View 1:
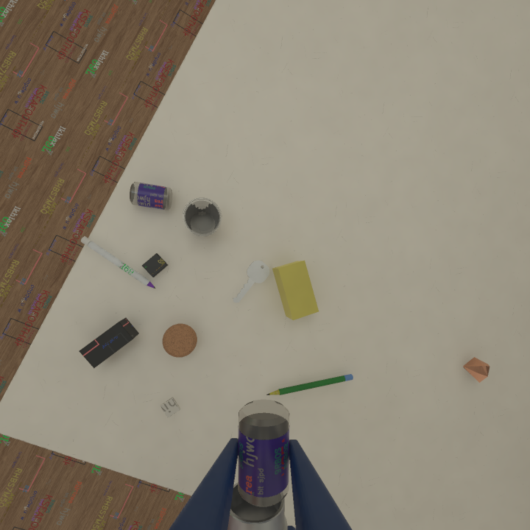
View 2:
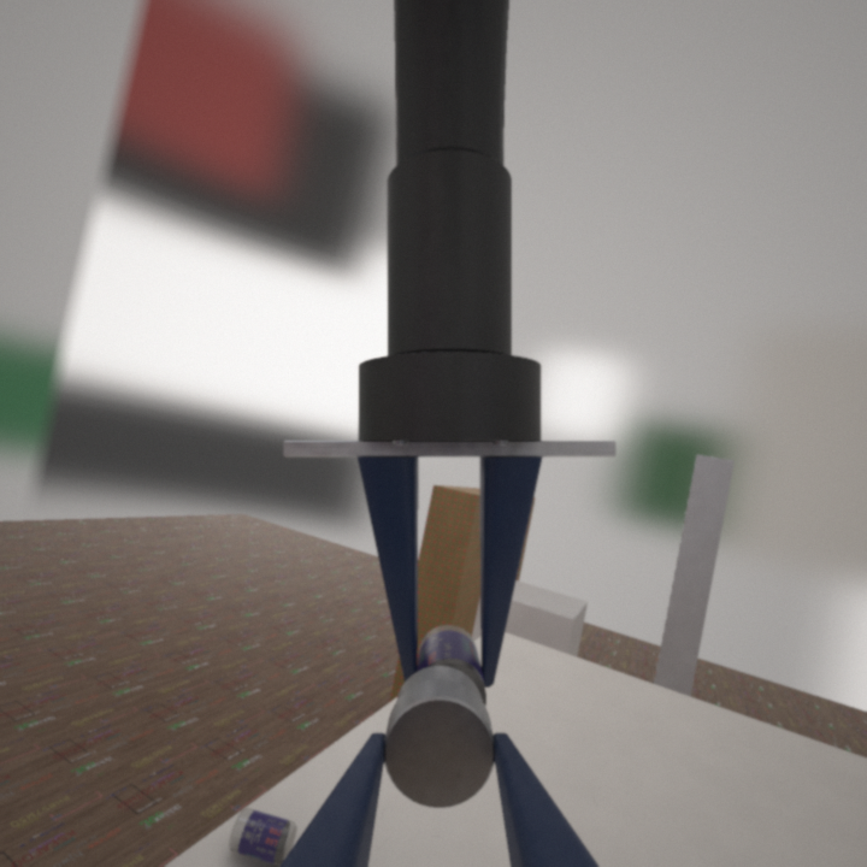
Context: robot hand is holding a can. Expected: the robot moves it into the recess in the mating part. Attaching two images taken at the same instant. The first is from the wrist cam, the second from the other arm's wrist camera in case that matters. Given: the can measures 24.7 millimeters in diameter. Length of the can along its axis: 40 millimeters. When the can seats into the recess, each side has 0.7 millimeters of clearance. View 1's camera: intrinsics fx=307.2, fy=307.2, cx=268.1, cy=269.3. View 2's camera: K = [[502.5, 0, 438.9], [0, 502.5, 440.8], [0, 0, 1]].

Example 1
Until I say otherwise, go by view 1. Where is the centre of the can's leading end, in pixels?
(263, 490)
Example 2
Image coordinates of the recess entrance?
(255, 498)
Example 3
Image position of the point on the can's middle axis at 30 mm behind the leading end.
(263, 429)
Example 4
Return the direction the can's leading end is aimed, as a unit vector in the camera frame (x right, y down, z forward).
[-0.01, 1.00, 0.02]
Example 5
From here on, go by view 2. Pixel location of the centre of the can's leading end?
(451, 701)
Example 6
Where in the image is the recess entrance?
(439, 709)
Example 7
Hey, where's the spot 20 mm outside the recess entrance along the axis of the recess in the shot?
(439, 680)
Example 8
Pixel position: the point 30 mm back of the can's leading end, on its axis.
(448, 663)
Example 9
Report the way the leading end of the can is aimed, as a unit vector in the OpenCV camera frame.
[0.01, 0.00, -1.00]
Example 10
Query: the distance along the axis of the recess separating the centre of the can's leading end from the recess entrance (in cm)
0.4 cm
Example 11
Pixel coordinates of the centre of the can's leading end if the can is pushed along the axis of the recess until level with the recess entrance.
(451, 708)
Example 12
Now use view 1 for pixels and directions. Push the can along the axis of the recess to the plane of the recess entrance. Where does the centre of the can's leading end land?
(263, 498)
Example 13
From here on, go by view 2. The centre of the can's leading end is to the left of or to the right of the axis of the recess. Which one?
Right
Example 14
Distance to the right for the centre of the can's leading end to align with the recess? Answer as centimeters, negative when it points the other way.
-0.4
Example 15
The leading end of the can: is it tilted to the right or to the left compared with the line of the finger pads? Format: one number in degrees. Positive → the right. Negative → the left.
1
